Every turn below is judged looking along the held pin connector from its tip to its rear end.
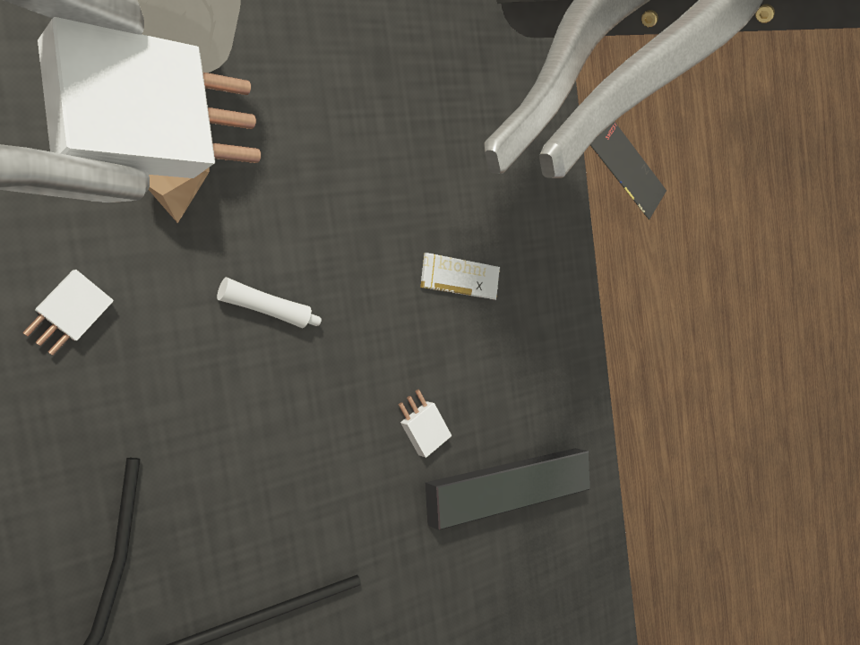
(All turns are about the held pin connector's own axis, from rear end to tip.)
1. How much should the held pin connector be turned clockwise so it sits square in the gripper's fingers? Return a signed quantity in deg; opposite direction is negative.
-12.0
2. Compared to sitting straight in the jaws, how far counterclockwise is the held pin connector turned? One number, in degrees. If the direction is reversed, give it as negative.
-12.0
